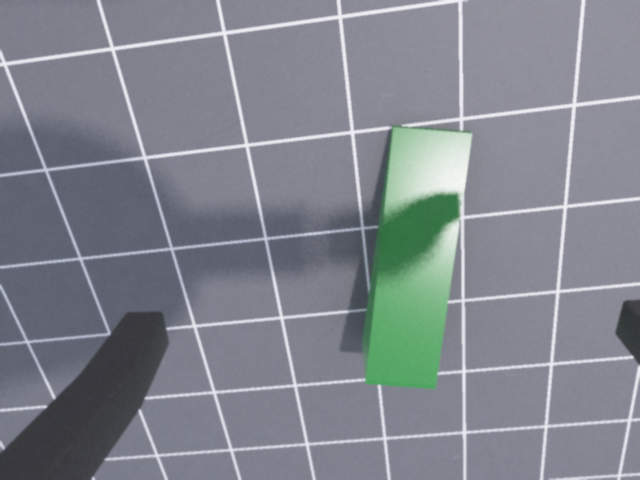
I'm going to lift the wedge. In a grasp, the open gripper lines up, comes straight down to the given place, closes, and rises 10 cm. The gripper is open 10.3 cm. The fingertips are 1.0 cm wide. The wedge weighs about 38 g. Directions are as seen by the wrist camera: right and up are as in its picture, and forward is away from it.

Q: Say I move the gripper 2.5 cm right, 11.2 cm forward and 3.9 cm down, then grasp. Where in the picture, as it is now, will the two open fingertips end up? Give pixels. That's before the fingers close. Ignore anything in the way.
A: [295, 374] and [530, 369]

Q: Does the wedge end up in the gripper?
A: No

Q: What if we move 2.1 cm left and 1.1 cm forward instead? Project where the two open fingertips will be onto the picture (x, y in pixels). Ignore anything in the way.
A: [96, 319] and [507, 309]

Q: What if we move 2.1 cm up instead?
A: [166, 236] and [618, 222]

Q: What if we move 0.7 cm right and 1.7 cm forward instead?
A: [211, 317] and [607, 308]

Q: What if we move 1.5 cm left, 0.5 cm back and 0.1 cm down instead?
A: [91, 335] and [562, 324]

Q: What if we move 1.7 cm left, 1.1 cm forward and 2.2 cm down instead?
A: [111, 407] and [523, 400]

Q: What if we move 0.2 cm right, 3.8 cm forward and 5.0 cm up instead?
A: [210, 142] and [554, 129]
